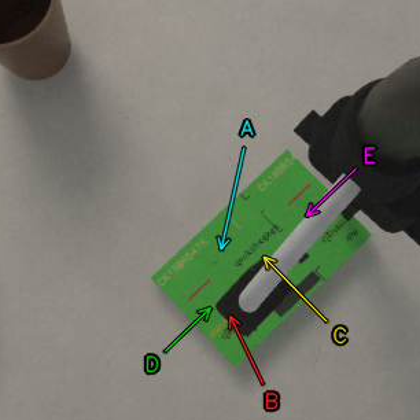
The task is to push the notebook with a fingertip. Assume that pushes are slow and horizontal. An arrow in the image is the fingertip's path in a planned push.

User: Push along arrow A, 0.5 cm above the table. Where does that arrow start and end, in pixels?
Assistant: From (244, 147) to (221, 249)

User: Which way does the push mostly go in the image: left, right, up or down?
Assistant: down

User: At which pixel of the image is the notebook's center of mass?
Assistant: (261, 257)

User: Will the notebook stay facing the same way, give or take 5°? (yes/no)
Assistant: no
